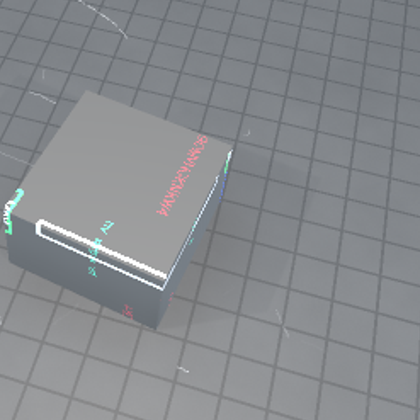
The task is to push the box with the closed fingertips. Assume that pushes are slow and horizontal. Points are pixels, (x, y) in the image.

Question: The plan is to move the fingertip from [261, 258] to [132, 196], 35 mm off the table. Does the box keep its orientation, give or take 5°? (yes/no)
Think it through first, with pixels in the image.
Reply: In the image, it goes mostly left.
The center of mass is at [119, 204]. Projected to the push's height, it's at [120, 190].
The push's line passes through the center of mass.
Pushing left, through the center of mass, slides it with almost no turn.
Answer: yes
